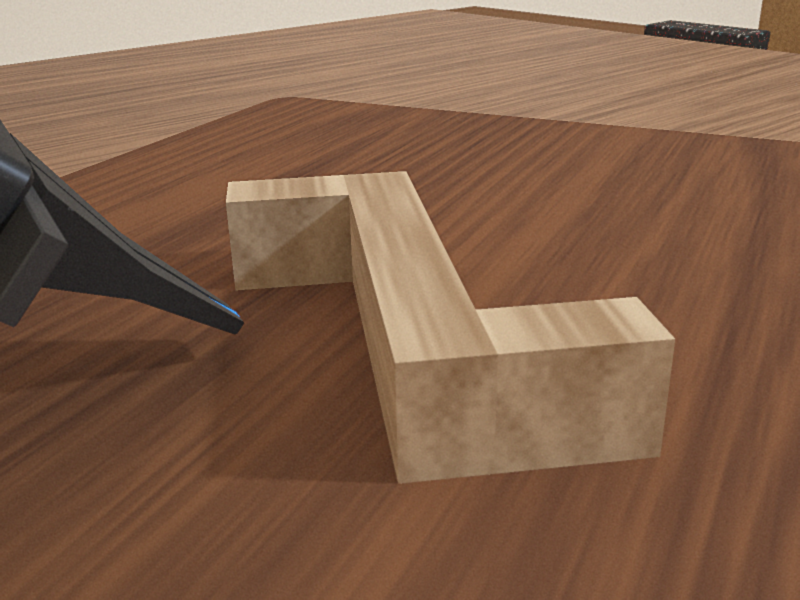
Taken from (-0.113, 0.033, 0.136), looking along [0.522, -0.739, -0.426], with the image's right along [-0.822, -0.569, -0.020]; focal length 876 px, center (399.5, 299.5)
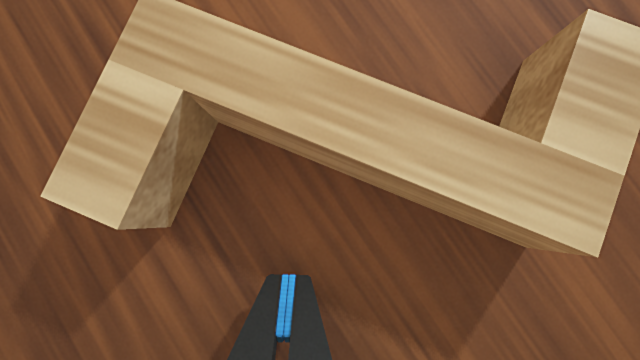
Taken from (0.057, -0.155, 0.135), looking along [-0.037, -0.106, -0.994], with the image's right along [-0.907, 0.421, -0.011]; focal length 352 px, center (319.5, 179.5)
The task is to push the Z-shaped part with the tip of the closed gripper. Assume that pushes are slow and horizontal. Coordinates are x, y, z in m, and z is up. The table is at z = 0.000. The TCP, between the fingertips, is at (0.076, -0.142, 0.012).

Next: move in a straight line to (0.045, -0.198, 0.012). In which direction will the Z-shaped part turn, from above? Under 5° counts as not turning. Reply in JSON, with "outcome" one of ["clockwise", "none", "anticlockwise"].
{"outcome": "clockwise"}

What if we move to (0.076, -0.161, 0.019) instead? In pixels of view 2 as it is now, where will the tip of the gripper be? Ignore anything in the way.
(263, 227)

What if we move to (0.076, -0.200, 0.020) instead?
(216, 122)
